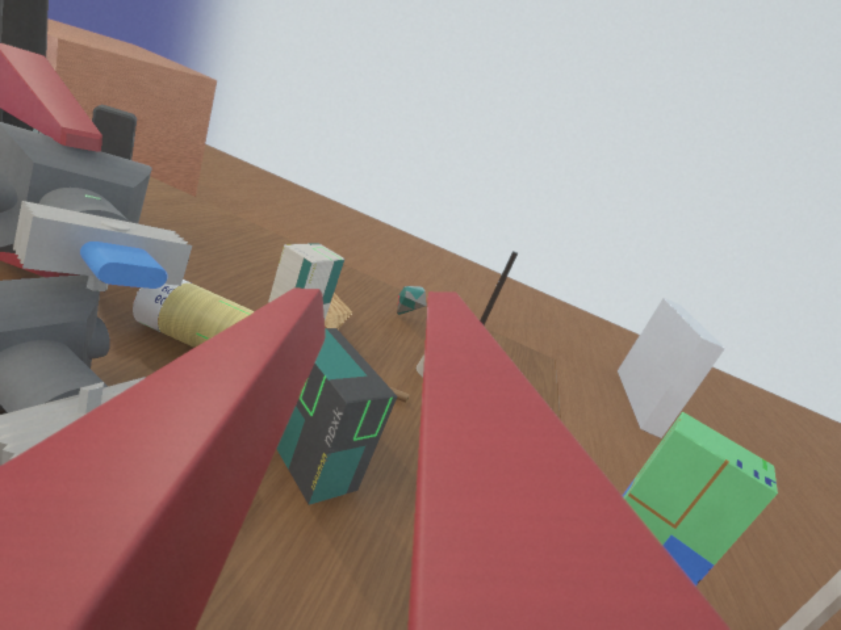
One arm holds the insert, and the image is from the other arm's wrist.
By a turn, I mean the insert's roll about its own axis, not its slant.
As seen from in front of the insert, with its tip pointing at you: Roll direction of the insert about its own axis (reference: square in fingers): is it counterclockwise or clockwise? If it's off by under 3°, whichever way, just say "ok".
Clockwise
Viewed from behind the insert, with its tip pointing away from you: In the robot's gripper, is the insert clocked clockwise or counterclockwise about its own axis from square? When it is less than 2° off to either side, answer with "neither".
Counterclockwise
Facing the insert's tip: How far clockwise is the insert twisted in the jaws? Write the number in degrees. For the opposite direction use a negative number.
7
